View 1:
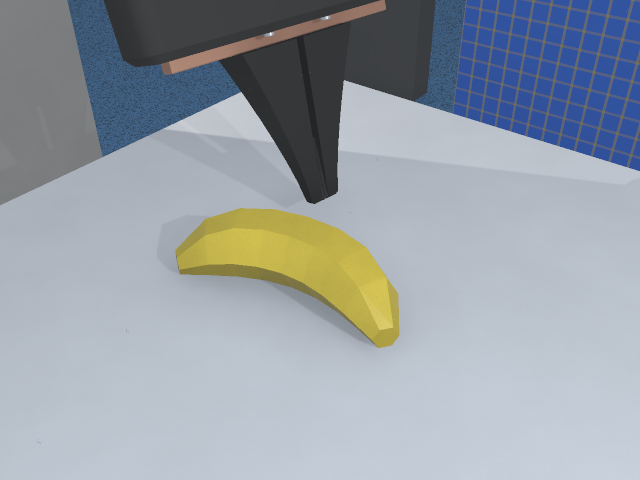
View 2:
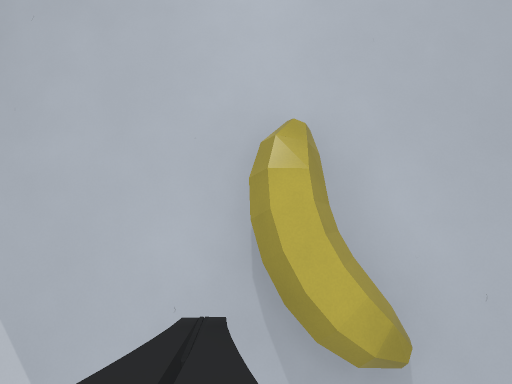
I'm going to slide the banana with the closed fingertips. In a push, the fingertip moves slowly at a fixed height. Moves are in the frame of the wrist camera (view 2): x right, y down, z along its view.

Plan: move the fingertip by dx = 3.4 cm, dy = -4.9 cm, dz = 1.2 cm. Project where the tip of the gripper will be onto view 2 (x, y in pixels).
(285, 200)

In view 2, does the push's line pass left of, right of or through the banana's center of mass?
Left of it

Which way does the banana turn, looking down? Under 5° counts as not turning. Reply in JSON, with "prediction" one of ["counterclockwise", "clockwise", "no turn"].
{"prediction": "clockwise"}
